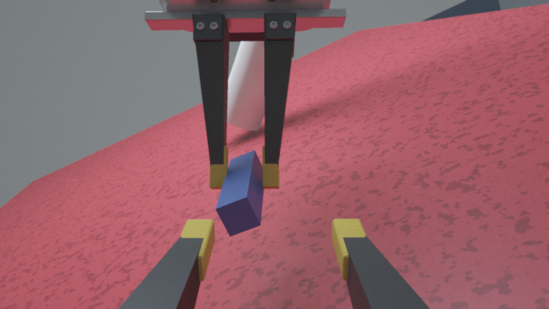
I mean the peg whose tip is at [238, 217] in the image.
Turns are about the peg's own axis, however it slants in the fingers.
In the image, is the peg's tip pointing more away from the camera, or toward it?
Toward

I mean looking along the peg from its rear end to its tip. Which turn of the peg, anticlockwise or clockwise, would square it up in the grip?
Anticlockwise
